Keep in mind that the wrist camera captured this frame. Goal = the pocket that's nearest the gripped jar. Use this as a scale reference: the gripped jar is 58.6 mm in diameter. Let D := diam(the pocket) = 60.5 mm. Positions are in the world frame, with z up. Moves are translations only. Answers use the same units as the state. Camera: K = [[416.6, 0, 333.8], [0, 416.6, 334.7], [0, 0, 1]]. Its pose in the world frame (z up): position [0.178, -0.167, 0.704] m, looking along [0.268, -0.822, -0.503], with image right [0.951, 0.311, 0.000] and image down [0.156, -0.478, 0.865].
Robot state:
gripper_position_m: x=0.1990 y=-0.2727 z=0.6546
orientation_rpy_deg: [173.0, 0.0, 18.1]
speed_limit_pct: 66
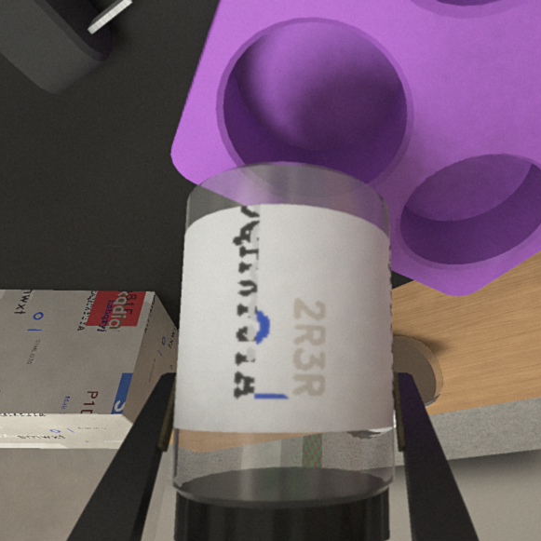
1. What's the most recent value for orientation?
[173.0, 0.0, 18.1]
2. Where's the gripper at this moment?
x=0.1990 y=-0.2727 z=0.6546
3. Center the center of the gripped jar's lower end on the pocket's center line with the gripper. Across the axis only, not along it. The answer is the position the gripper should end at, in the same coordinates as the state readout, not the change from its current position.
x=0.2041 y=-0.2665 z=0.6546
